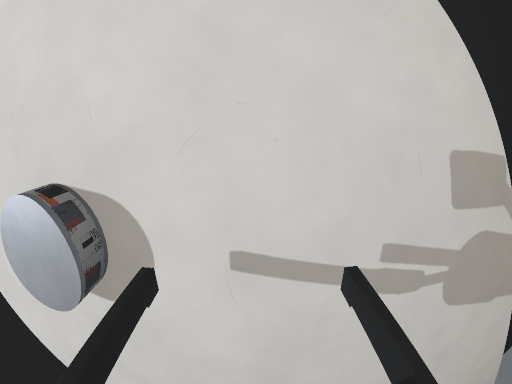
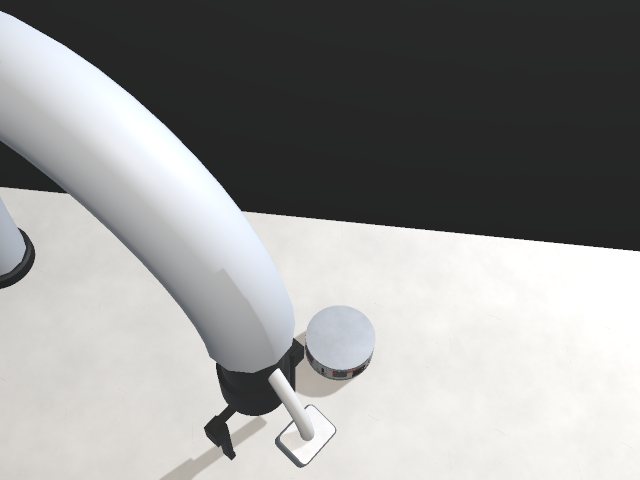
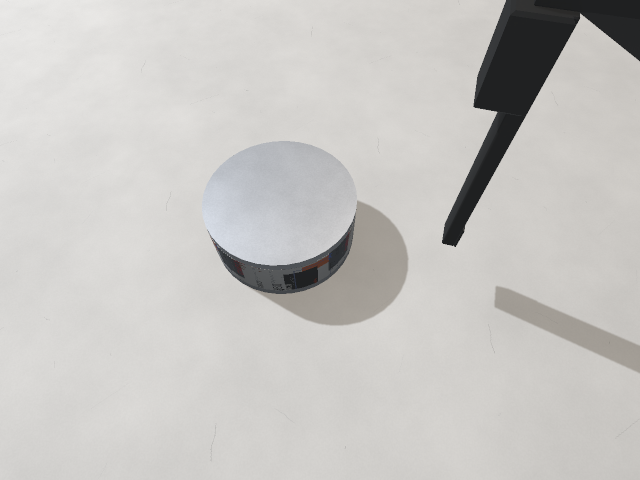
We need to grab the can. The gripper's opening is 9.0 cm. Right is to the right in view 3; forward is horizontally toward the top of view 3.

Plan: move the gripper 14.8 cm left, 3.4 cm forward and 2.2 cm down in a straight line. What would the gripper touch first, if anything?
The can
